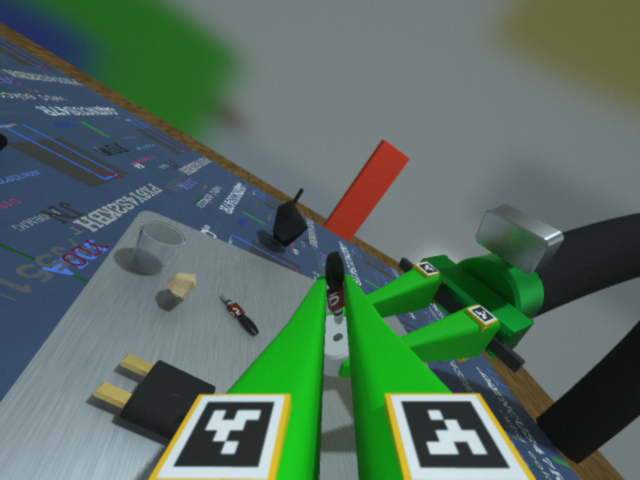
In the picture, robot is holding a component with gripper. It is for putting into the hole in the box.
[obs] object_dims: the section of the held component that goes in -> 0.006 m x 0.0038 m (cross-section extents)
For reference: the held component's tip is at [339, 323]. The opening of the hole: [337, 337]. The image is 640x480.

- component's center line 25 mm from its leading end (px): [336, 294]
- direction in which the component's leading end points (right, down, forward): [0.08, 0.81, 0.58]
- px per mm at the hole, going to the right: 1.6
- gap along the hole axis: 10 mm
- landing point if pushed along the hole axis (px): [339, 332]
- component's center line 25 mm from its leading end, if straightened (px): [337, 296]

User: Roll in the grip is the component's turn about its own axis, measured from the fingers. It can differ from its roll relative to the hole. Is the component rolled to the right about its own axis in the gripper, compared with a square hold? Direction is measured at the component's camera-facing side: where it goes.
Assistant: yes

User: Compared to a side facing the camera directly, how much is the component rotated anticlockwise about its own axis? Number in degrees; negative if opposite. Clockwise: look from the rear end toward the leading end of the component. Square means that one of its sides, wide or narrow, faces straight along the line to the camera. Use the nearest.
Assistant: 29

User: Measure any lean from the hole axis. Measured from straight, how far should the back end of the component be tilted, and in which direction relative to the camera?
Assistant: 4°, toward the camera

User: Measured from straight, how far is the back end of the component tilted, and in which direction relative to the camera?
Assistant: 4°, away from the camera

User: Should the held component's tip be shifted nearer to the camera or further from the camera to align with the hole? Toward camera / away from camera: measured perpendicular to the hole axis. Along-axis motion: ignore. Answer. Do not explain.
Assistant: nearer

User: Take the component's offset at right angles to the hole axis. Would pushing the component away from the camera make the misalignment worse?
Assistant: Yes
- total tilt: 4°
